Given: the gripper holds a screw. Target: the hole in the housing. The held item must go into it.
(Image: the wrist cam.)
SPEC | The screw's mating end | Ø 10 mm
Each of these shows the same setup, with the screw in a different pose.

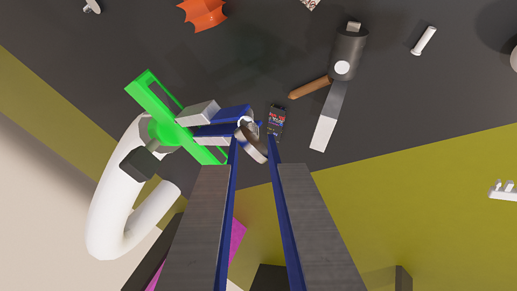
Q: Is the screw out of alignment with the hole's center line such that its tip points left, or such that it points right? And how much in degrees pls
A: right, 1.0 degrees
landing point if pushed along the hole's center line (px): [252, 123]
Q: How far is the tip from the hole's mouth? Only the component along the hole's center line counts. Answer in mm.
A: Hard to tell from this far: roughly 0 to 18 mm. A closer look would help.

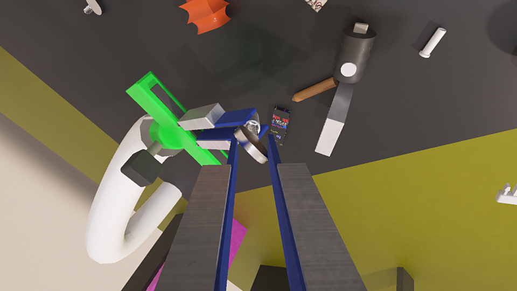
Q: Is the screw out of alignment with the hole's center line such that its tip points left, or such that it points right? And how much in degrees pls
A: right, 0.1 degrees
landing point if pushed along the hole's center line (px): [251, 128]
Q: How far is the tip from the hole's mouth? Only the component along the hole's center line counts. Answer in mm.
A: Hard to tell from this far: roughly 0 to 10 mm. A closer look would help.

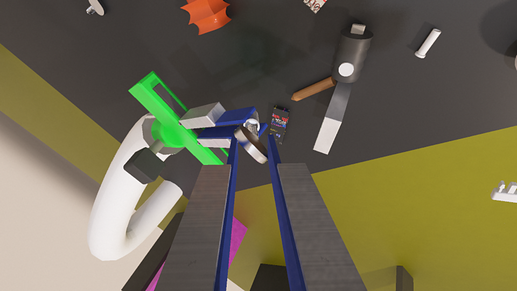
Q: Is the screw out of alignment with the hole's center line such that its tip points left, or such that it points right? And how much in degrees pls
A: left, 0.1 degrees
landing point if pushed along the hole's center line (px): [251, 126]
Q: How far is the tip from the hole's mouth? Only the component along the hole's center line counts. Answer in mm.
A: Hard to tell from this far: roughly 0 to 17 mm. A closer look would help.

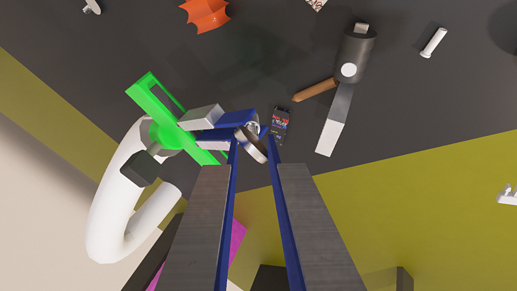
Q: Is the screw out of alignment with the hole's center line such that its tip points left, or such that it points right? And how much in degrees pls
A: 0.0 degrees
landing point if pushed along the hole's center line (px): [251, 129]
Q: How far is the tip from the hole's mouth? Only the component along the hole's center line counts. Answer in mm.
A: Hard to tell from this far: roughly 0 to 9 mm. A closer look would help.

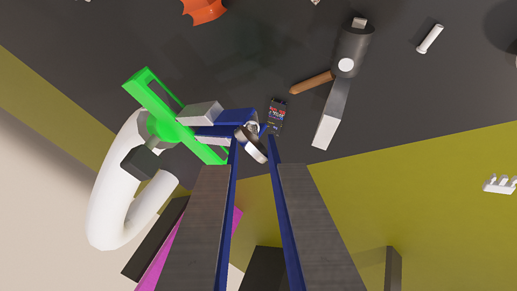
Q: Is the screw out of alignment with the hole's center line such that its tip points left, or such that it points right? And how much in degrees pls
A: right, 1.0 degrees
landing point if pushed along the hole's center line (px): [251, 126]
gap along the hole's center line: 6.4 mm
